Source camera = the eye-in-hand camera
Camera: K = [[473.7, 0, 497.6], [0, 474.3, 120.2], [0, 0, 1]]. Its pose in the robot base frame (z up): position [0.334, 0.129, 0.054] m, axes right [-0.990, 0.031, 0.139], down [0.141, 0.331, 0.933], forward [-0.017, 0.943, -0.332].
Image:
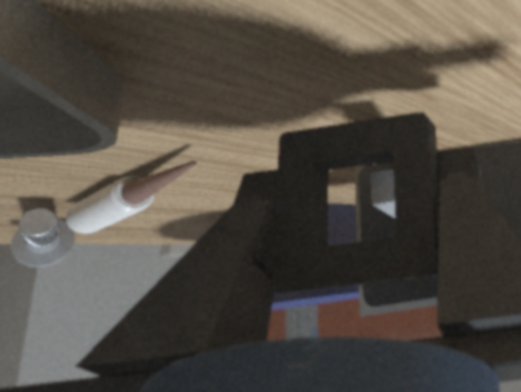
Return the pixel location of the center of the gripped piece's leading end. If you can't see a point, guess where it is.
[366, 203]

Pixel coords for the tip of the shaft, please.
[387, 186]

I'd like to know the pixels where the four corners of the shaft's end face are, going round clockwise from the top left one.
[370, 172], [402, 168], [404, 199], [372, 204]

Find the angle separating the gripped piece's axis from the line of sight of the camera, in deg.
24°

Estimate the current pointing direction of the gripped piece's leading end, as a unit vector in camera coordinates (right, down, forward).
[0.13, 0.31, 0.94]

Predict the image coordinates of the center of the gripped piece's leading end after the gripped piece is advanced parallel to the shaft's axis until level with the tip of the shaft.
[373, 207]

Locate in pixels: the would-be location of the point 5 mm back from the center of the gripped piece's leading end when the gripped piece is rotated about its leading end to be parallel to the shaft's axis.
[360, 200]

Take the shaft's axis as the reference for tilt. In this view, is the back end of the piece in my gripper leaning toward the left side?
Yes

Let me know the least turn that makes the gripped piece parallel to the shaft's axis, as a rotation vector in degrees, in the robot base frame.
[0, 0, -6]

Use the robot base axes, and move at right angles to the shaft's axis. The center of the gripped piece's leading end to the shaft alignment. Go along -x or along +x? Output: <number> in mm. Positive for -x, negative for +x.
4

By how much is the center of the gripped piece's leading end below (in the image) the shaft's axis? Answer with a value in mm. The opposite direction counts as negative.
5

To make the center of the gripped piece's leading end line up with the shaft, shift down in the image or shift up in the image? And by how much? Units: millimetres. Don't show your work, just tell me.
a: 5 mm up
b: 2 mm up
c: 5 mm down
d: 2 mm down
a

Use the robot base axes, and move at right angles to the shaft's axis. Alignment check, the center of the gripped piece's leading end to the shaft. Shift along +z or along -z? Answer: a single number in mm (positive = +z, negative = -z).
-5

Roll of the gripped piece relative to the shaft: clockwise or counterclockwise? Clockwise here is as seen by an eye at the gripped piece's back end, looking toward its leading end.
Clockwise

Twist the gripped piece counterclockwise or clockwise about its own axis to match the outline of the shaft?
Counterclockwise

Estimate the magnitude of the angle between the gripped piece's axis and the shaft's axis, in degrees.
6°
